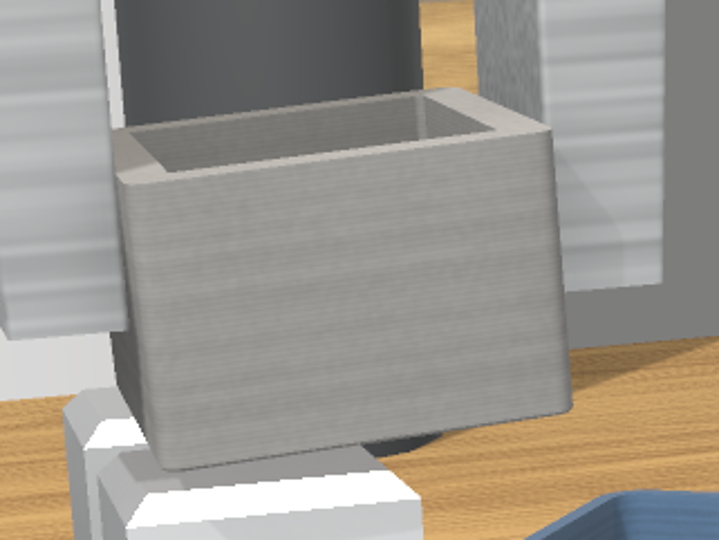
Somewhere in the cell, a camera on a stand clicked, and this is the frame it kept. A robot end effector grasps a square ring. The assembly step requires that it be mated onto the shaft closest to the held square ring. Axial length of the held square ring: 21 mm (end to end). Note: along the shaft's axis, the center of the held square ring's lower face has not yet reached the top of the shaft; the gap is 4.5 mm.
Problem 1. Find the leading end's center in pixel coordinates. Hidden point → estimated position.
[332, 398]
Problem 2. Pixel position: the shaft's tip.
[250, 460]
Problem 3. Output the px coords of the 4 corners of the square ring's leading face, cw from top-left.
[114, 384], [476, 332], [578, 413], [162, 475]
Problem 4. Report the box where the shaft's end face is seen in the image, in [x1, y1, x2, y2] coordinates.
[121, 430, 388, 494]
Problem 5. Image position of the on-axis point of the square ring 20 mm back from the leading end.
[306, 149]
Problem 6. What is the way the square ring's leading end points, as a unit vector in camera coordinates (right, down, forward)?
[0.10, 0.95, 0.31]
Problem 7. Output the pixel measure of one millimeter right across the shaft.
12.5
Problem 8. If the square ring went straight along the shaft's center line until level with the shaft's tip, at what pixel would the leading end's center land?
[336, 452]
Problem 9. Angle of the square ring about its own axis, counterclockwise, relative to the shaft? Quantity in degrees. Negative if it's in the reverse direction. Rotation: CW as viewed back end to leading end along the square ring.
0
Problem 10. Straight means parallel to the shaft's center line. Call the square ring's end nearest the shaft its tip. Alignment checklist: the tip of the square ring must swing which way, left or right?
left
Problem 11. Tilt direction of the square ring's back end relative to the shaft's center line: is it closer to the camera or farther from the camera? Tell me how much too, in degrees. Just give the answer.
closer, 4 degrees
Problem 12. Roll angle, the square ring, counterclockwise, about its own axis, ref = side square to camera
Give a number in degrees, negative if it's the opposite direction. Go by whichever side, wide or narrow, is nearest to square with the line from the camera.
10
